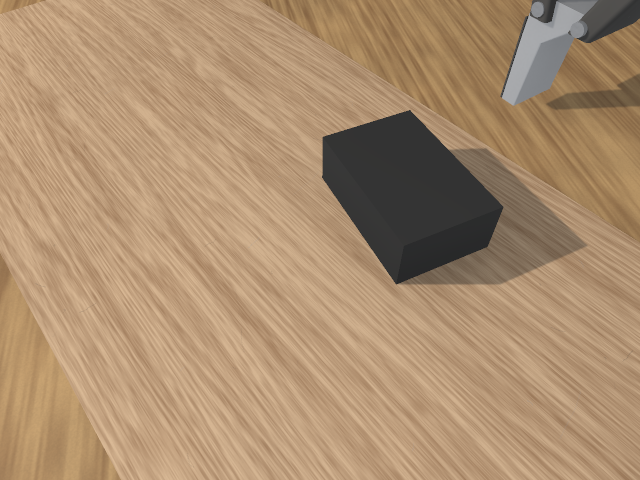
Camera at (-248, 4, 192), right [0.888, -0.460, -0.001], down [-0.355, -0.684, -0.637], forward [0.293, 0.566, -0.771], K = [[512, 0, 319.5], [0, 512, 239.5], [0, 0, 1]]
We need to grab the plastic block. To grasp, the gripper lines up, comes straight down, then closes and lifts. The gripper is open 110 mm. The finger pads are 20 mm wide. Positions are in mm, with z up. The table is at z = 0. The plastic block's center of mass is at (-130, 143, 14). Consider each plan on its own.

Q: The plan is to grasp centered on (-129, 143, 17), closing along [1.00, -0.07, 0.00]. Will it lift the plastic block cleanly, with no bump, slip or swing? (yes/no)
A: yes

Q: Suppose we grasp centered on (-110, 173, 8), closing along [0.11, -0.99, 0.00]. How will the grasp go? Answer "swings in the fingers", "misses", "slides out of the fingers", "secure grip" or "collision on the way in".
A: collision on the way in

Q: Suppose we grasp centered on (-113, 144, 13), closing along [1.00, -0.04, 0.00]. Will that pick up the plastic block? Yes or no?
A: Yes

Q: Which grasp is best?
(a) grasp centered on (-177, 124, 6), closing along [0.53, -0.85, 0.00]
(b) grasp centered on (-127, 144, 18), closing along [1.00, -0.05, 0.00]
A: (b)

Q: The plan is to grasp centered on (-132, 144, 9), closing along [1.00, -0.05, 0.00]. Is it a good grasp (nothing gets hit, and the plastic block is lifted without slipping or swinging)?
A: Yes

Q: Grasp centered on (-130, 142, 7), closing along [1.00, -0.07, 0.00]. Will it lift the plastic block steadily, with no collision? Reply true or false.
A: true

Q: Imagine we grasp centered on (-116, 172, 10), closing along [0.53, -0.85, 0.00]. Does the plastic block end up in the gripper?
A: No.
